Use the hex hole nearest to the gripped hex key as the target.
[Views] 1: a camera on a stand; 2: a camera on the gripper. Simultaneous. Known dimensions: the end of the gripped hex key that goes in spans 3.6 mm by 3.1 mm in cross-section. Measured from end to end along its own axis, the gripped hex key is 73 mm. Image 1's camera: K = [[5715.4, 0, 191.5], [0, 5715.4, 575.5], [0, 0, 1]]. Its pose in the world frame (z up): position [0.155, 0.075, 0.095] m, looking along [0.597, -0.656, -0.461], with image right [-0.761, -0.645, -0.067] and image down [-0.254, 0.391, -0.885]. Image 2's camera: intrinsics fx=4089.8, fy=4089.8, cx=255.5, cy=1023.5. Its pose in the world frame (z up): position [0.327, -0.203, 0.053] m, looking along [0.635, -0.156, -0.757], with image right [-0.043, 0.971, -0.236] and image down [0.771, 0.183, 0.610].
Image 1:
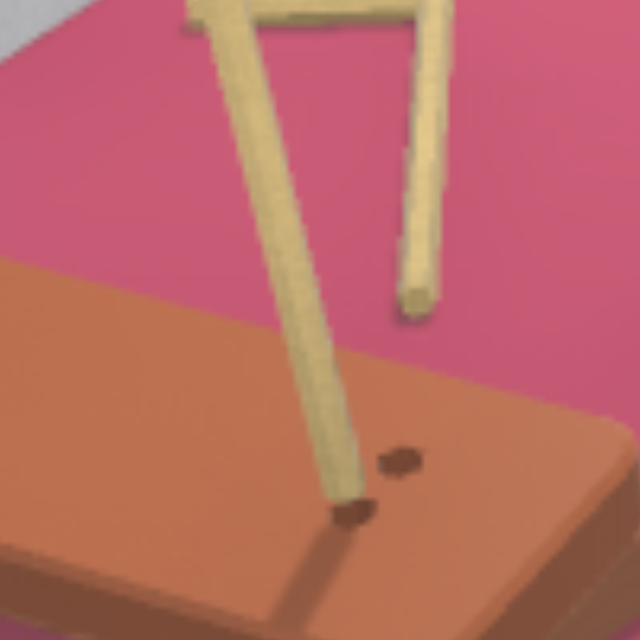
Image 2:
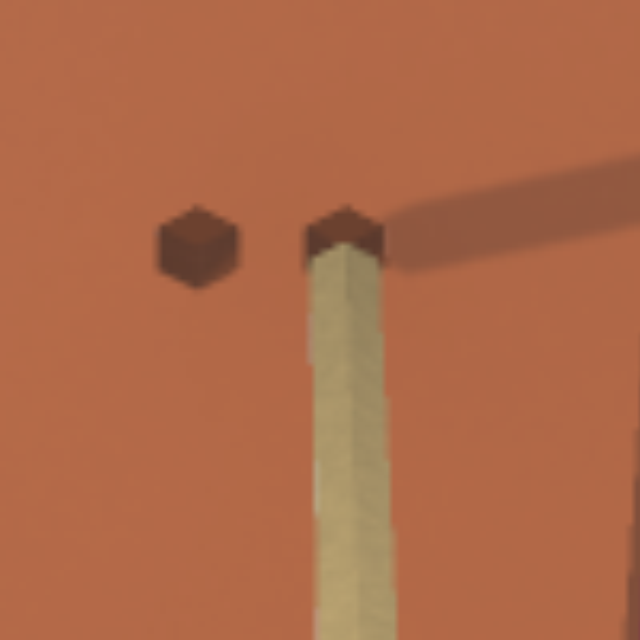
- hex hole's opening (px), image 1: [352, 512]
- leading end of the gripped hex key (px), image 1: [346, 491]
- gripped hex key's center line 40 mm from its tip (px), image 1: [244, 81]
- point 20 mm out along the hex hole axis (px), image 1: [303, 313]
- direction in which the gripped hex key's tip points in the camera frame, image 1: [0.21, 0.76, 0.61]
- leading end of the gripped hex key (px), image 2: [344, 274]
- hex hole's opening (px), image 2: [345, 248]
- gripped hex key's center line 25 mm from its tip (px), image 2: [354, 571]
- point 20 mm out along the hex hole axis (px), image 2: [353, 476]
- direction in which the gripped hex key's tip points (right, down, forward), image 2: [0.00, -0.63, 0.78]
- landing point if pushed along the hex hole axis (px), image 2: [343, 253]
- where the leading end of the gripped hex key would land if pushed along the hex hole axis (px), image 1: [350, 511]
